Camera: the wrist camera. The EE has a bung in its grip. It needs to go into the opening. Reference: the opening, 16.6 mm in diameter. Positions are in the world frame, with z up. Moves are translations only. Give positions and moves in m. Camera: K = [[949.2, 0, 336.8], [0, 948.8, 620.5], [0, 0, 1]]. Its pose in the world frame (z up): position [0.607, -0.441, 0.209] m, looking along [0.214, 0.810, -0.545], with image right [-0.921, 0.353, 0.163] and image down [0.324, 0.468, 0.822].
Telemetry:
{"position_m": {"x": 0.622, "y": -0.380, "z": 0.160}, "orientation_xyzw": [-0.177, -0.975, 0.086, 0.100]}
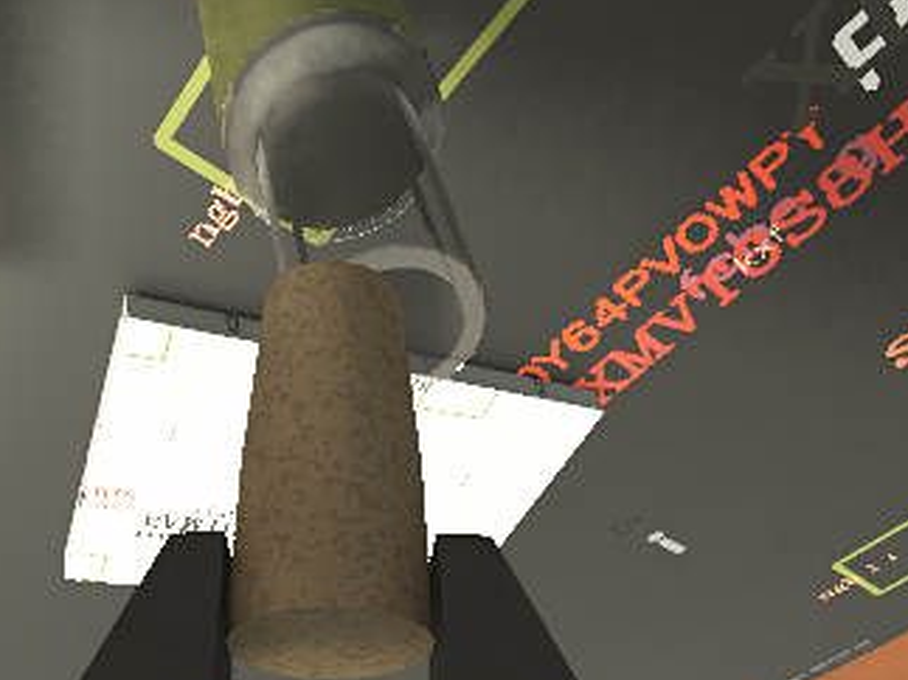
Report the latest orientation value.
[-0.177, -0.975, 0.086, 0.100]
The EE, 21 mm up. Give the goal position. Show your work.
Now at {"x": 0.622, "y": -0.380, "z": 0.160}
Move by {"x": 0.000, "y": 0.000, "z": 0.021}
x: 0.622 + 0.000 = 0.622
y: -0.380 + 0.000 = -0.380
z: 0.160 + 0.021 = 0.181
=> {"x": 0.622, "y": -0.380, "z": 0.181}
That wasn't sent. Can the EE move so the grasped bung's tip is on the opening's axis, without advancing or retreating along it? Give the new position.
{"x": 0.618, "y": -0.367, "z": 0.160}
